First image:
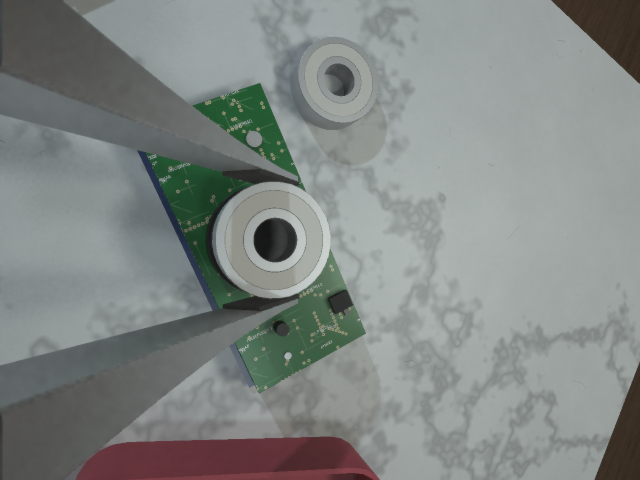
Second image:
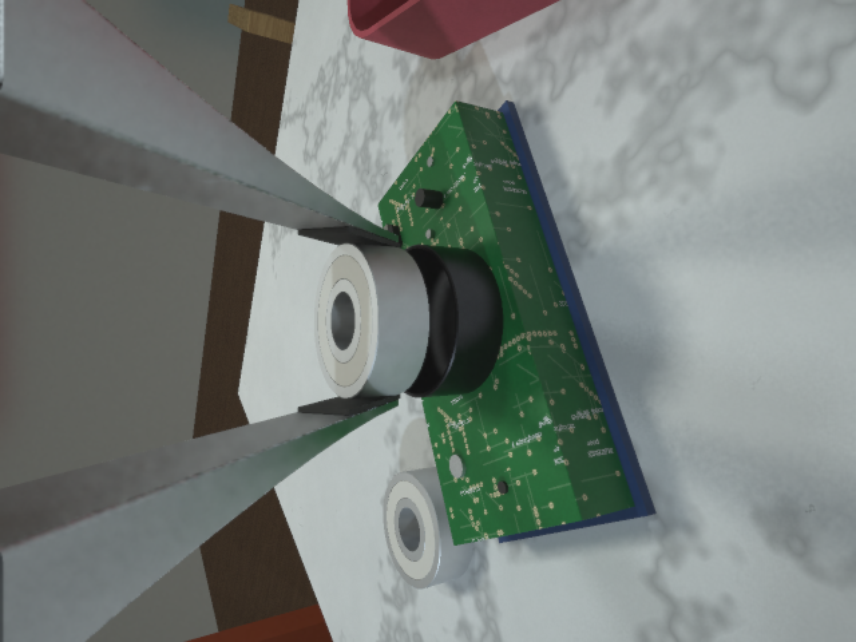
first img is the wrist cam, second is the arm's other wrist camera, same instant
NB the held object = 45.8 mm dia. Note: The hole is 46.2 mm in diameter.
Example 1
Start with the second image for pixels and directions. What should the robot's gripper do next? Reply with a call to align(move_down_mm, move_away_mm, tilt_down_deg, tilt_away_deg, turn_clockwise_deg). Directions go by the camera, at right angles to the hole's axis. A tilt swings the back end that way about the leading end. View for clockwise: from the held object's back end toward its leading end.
align(0.0, 0.1, 0, 0, 0)
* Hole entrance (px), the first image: [264, 239]
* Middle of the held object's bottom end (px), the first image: [267, 239]
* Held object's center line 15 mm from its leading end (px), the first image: [275, 240]
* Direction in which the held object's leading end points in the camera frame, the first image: [-0.31, 0.00, 0.95]
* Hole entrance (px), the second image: [413, 321]
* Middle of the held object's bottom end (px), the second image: [389, 321]
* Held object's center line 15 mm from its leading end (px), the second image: [344, 320]
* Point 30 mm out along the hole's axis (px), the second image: [324, 321]
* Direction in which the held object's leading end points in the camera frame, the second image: [0.84, 0.00, 0.54]
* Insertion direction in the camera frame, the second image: [0.84, 0.00, 0.54]
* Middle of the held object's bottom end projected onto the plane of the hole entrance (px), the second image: [413, 321]
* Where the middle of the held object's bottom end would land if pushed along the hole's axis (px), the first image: [263, 239]
